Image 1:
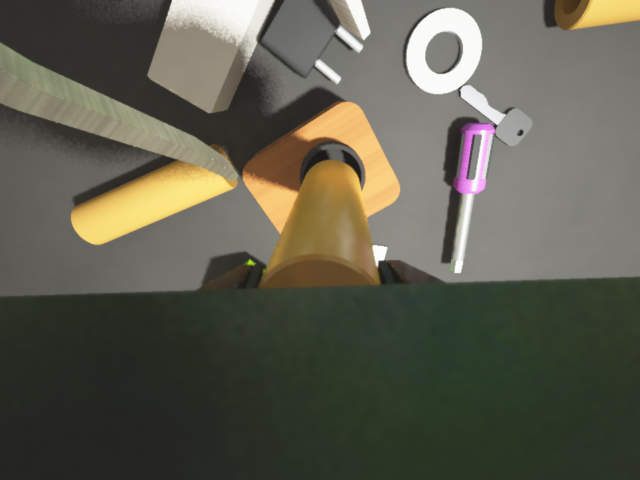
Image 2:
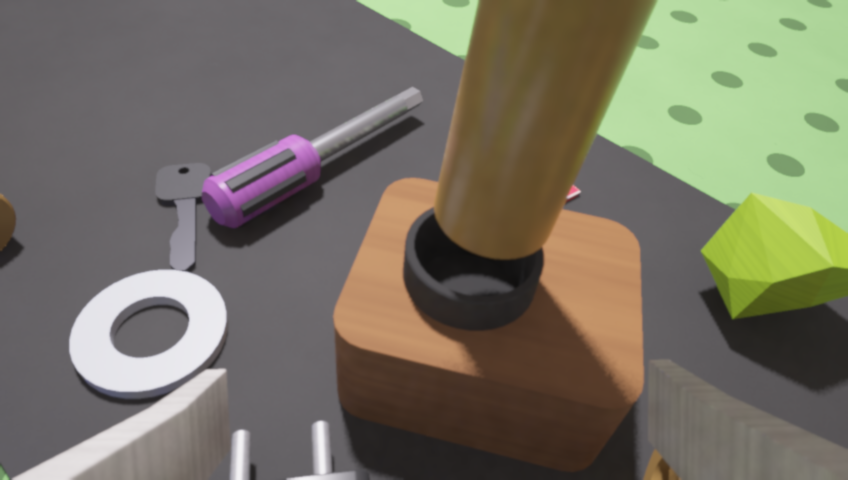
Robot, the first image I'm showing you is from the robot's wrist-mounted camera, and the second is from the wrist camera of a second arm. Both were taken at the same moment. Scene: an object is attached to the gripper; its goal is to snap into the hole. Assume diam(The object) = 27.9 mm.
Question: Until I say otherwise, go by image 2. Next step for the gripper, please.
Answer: Swing the object's rear end 4° to the left, pivoting on its tip. Shift the object 2 mm to the left and 2 mm nearer to the camera. Then guide it straight in.
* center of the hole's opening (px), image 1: (332, 178)
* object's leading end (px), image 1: (331, 188)
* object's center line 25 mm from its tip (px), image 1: (329, 204)
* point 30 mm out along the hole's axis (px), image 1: (336, 194)
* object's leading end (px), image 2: (493, 211)
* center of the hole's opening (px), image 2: (475, 247)
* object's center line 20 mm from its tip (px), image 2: (515, 145)
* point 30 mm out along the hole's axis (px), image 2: (496, 149)
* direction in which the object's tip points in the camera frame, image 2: [-0.14, 0.64, 0.75]
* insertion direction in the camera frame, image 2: [-0.08, 0.68, 0.73]
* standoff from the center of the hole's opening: 11 mm
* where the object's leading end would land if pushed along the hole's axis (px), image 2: (485, 244)
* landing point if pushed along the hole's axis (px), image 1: (330, 182)
